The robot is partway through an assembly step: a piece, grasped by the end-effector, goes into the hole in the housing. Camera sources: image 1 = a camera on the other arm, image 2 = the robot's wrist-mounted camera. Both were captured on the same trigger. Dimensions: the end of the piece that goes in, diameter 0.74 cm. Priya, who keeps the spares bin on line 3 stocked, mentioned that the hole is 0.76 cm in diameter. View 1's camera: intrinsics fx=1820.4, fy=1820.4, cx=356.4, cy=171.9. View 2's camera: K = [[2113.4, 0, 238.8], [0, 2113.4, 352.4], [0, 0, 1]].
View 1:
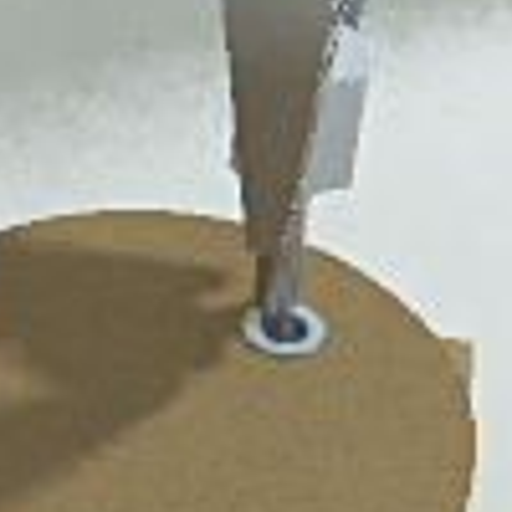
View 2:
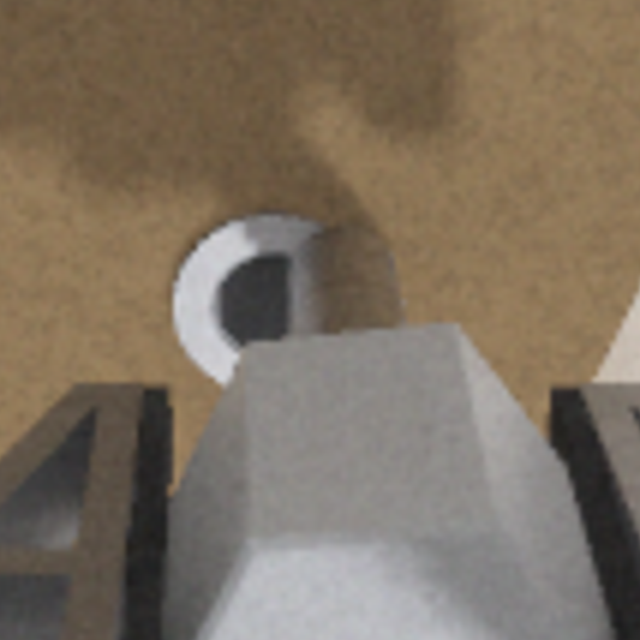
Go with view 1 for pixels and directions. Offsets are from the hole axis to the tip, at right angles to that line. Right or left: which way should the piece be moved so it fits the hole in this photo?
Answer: right
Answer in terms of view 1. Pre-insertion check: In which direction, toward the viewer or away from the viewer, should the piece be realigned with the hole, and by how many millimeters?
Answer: Toward the viewer, 5.1 mm
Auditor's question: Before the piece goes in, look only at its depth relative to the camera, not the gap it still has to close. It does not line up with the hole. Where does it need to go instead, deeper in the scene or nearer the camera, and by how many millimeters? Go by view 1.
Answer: Nearer the camera, 5.1 mm
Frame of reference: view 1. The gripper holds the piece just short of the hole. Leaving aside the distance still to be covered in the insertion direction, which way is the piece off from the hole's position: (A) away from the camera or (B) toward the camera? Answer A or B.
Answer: A
